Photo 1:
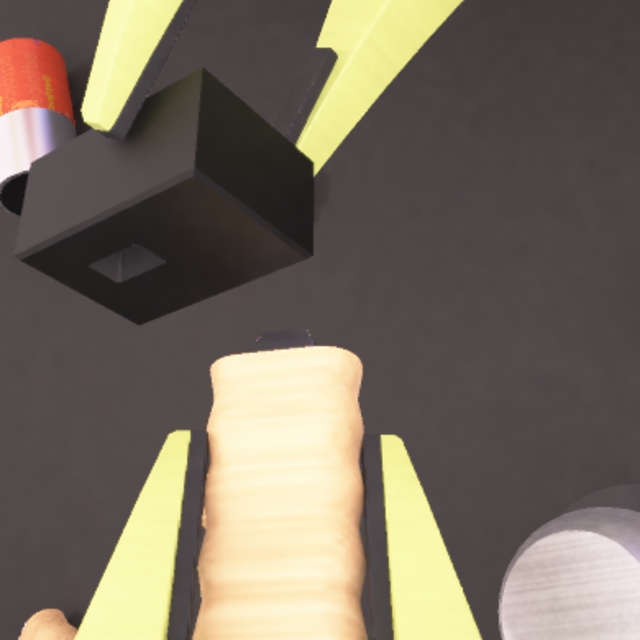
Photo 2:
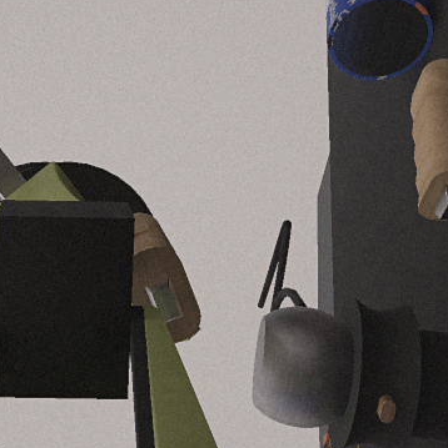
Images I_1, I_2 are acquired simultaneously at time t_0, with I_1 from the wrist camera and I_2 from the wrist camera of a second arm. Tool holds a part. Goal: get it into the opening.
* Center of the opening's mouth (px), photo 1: [127, 263]
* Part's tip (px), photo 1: [287, 336]
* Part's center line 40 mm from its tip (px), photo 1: [280, 627]
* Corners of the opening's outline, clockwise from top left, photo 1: [87, 265], [137, 243], [167, 262], [118, 283]
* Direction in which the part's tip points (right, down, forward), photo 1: [0.00, -0.88, 0.48]
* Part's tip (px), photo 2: [165, 304]
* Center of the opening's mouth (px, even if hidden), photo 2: [53, 260]
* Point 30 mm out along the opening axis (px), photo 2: [55, 227]
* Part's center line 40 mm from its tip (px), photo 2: [145, 255]
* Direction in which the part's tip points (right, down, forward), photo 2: [0.01, 0.21, -0.98]
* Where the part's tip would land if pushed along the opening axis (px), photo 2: [168, 311]
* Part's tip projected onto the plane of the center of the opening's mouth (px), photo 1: [288, 310]
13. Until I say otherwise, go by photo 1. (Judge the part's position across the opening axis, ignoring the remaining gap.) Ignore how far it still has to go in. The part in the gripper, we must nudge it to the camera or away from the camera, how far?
To the camera, 9.3 mm.
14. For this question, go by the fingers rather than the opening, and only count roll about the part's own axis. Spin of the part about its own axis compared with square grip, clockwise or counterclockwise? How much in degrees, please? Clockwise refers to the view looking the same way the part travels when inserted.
Counterclockwise, 15°
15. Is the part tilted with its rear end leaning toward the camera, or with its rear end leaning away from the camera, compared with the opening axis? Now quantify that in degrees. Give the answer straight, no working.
0°
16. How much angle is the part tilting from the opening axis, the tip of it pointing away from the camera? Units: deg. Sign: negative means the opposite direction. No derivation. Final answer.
0
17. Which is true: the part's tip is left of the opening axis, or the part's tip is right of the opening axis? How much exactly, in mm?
Right, 22.3 mm
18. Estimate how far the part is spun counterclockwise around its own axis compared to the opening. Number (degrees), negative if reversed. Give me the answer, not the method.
-23
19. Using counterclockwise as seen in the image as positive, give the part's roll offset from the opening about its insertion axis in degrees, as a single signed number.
-23
